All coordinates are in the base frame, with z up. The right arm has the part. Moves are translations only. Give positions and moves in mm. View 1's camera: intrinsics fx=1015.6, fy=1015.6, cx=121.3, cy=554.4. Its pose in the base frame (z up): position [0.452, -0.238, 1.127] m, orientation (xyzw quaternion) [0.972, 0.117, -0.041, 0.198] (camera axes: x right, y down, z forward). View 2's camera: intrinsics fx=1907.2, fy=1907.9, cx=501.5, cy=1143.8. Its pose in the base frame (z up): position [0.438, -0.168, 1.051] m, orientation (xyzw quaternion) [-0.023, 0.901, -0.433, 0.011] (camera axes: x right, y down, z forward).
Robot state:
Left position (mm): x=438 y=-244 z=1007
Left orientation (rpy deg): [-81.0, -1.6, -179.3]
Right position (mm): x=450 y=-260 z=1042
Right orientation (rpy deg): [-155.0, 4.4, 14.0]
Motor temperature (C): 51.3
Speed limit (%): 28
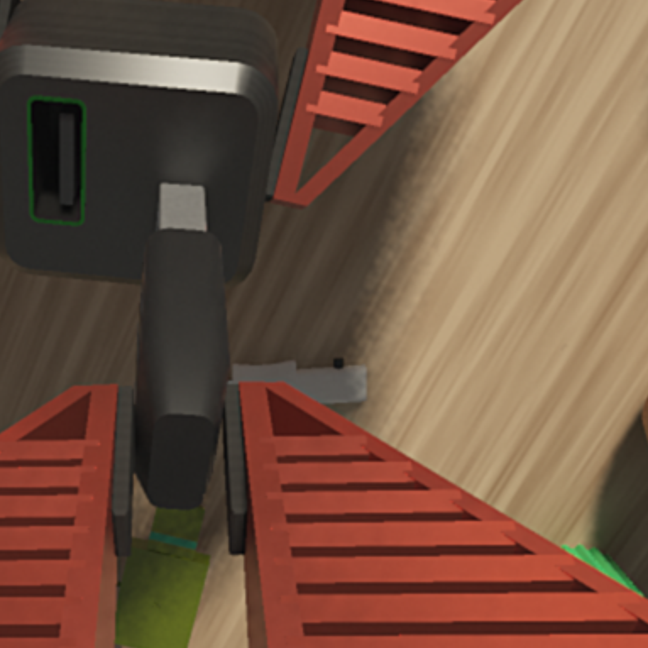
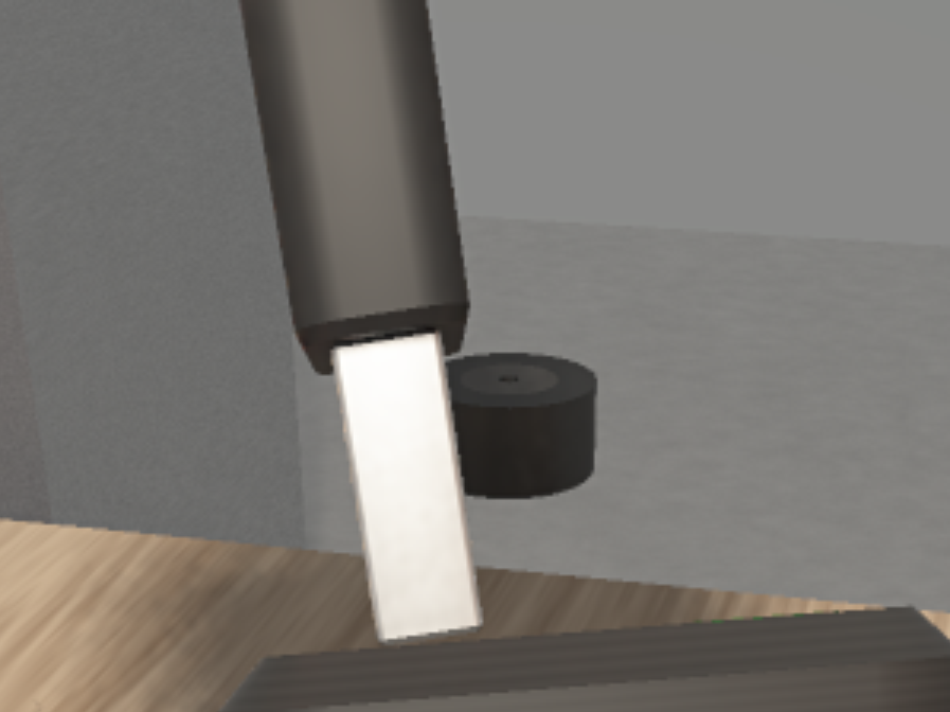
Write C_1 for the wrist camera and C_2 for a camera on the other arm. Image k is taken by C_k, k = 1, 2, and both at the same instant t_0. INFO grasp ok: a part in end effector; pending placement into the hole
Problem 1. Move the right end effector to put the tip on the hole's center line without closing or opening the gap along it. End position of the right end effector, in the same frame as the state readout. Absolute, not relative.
x=437 y=-256 z=1045
